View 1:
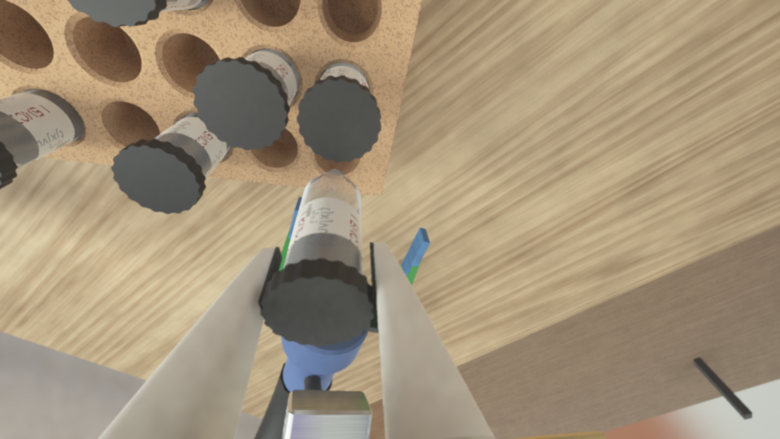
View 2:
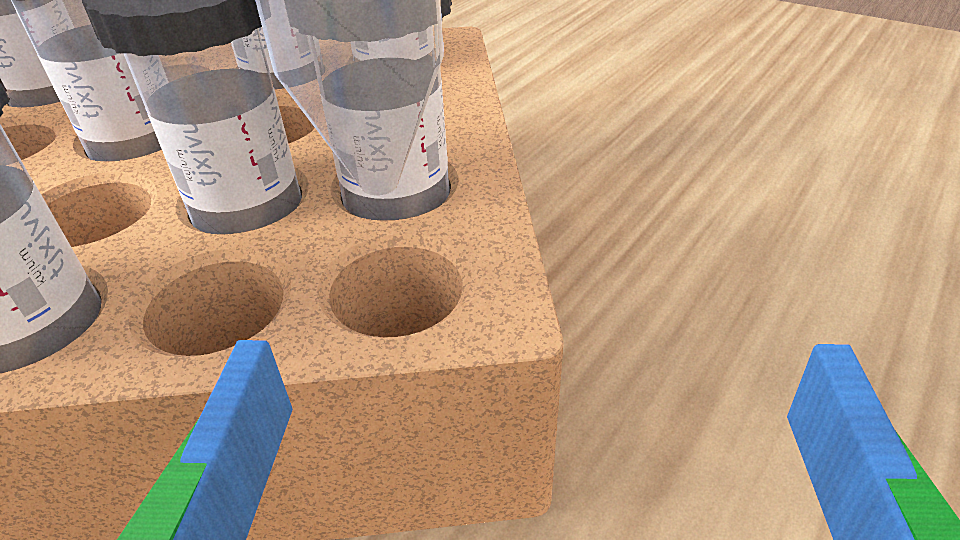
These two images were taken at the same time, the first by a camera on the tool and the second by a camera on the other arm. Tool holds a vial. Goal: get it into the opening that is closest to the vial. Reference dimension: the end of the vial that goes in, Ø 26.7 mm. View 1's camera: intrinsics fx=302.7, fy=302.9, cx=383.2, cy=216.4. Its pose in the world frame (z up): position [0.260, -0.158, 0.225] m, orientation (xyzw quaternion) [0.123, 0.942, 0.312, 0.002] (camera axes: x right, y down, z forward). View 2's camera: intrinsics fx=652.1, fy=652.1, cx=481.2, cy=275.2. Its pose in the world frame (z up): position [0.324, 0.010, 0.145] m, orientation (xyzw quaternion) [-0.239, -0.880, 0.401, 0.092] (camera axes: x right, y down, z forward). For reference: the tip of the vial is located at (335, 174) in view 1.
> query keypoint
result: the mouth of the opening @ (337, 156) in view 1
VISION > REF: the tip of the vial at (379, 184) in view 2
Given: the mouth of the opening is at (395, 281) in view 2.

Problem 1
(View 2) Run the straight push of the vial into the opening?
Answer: Yes. It's lined up and straight, so guide it straight in.
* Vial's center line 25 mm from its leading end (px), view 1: (332, 200)
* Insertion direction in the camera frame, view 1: [-0.07, -0.59, 0.81]
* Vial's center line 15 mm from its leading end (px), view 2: (367, 109)
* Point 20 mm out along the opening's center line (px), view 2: (382, 200)
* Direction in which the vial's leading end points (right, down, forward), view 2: [0.03, 0.75, 0.66]
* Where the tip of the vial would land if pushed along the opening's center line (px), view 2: (394, 280)
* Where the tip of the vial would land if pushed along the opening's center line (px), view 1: (337, 156)
